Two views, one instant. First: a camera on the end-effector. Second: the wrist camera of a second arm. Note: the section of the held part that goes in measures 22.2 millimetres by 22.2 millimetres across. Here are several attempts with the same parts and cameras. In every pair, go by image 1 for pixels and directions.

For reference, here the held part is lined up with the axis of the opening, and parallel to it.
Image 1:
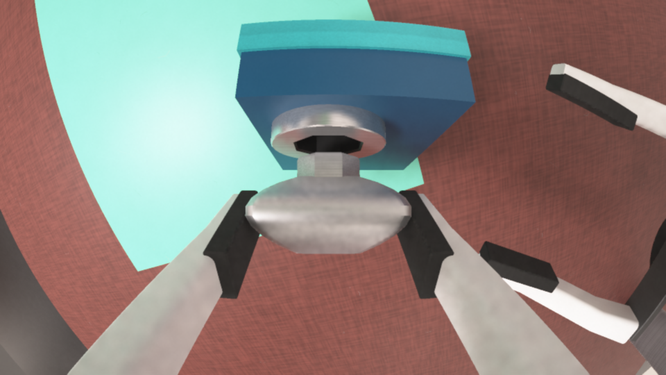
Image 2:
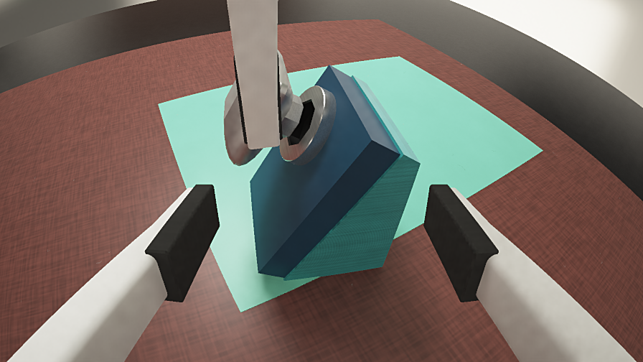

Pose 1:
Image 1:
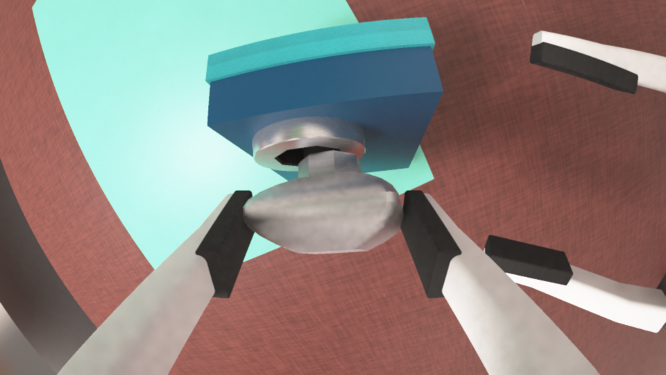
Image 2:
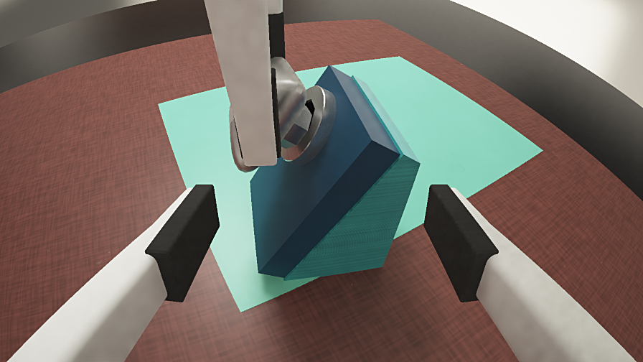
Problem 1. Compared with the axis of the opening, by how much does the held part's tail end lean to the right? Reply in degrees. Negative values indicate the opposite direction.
-2

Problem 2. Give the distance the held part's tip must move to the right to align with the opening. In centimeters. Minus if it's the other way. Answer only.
-0.8

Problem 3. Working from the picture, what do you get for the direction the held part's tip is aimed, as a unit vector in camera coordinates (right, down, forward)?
[-0.04, -0.97, 0.26]

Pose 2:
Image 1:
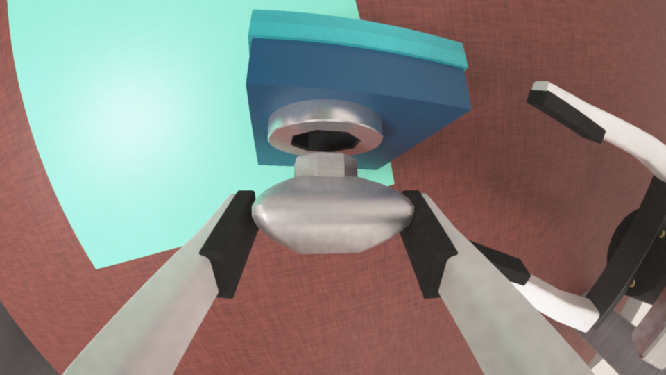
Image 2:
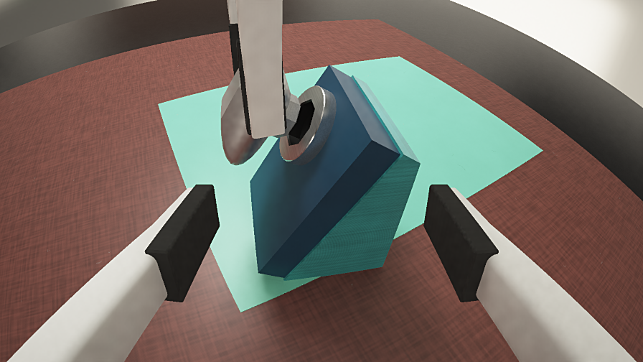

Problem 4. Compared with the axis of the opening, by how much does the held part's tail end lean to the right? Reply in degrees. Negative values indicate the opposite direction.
1

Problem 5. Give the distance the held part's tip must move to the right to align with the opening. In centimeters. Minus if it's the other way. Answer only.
0.0

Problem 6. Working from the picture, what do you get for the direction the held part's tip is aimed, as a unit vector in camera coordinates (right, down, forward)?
[-0.01, -0.98, 0.17]

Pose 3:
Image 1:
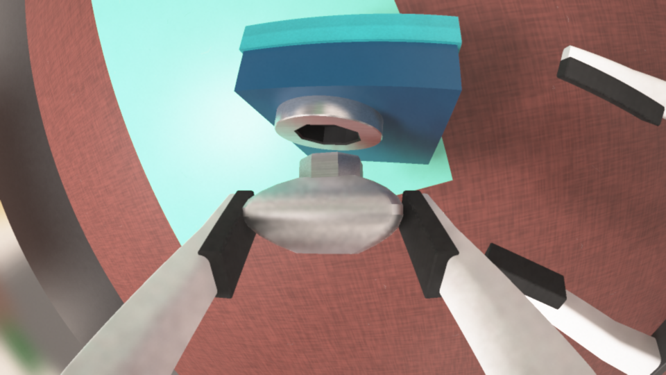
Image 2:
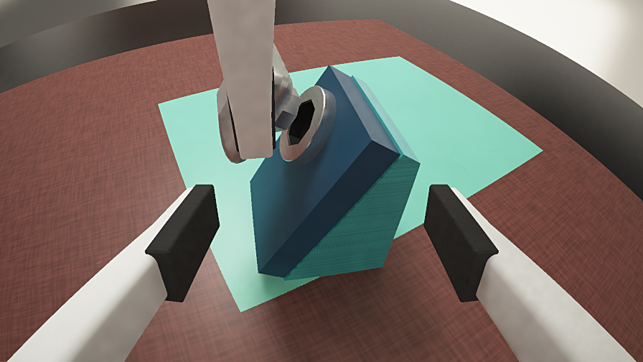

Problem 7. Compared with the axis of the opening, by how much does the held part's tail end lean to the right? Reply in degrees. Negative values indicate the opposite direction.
5

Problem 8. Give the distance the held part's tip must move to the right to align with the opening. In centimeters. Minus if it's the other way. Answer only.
-0.2

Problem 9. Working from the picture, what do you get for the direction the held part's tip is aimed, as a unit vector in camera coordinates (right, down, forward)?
[0.00, -0.99, 0.17]

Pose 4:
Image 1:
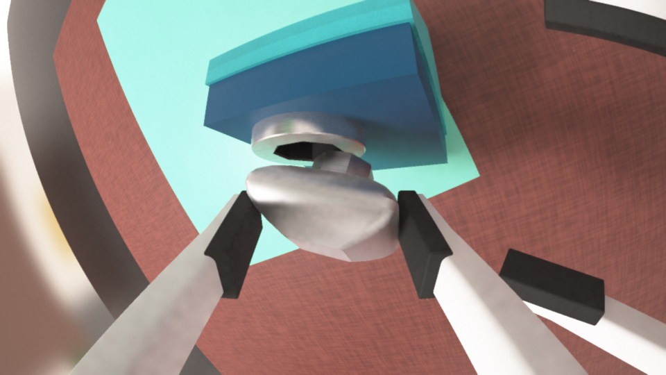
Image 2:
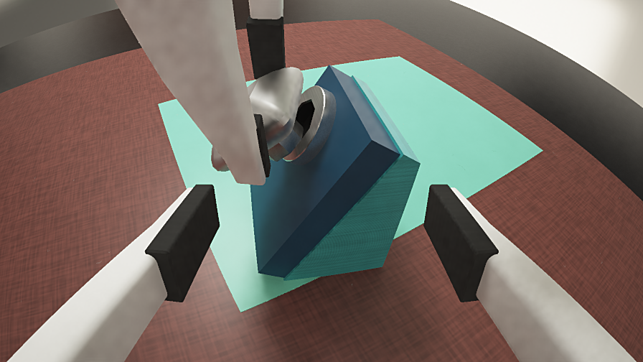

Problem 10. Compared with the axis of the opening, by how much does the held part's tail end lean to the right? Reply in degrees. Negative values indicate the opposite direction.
-17

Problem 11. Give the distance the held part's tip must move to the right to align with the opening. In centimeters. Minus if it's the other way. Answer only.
-1.4

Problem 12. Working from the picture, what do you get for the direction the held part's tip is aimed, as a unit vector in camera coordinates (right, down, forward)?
[0.29, -0.89, 0.36]

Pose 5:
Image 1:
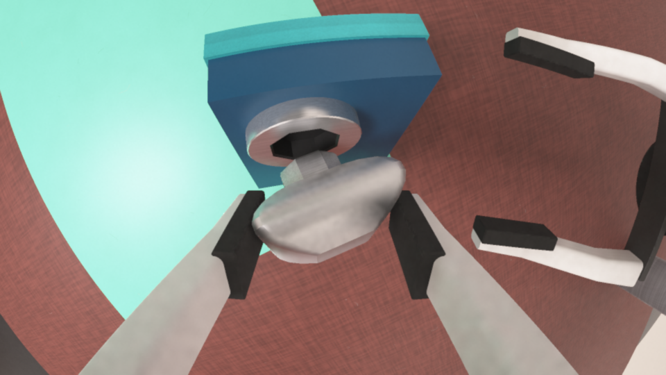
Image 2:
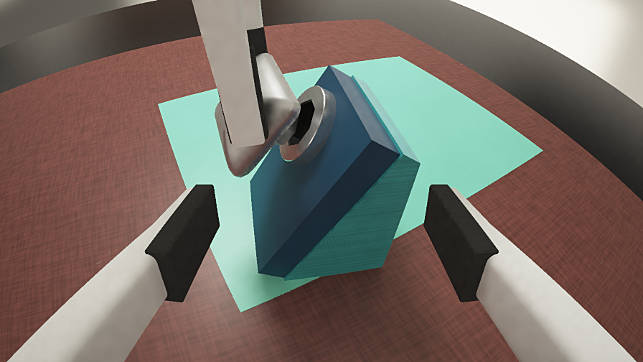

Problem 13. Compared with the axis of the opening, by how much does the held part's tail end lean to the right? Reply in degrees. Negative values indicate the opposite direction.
13

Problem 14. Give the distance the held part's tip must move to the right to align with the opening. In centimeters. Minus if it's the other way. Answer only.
0.0

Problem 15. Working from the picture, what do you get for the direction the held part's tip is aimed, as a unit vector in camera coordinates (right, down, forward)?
[-0.41, -0.85, 0.34]
